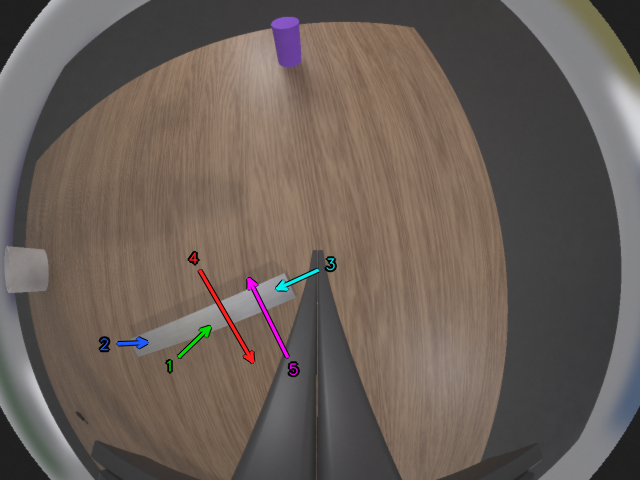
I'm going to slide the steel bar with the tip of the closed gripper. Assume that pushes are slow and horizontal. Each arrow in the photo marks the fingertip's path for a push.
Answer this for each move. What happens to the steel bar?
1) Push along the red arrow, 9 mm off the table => It slides, and turns clockwise by about 35° (seen from above).
